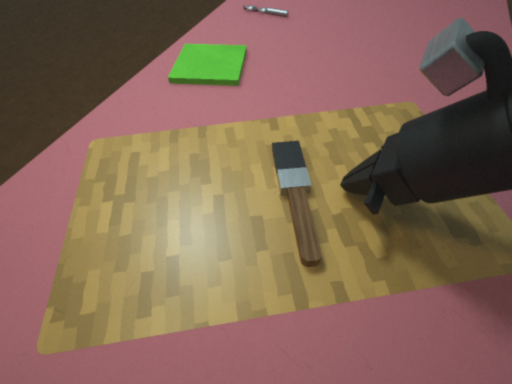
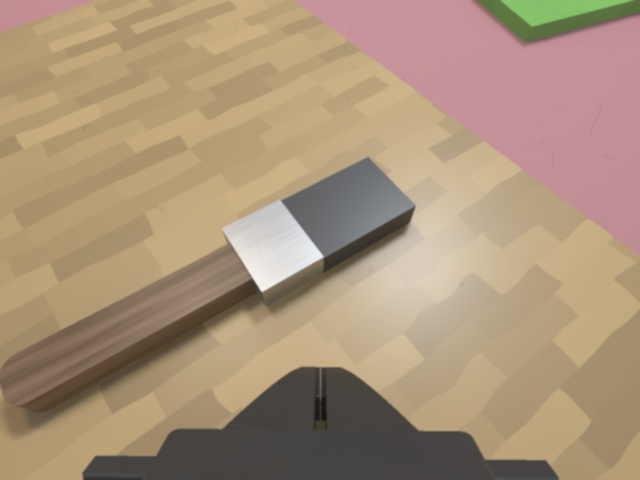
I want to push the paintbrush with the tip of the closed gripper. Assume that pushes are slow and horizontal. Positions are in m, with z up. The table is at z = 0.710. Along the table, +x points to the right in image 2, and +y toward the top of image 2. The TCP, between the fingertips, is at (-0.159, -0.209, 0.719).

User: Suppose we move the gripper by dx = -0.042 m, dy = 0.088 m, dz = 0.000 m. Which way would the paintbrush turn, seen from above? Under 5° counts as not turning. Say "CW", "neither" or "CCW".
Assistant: CCW

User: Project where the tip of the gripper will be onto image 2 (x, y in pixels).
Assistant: (224, 172)

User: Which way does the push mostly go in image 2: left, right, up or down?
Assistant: up
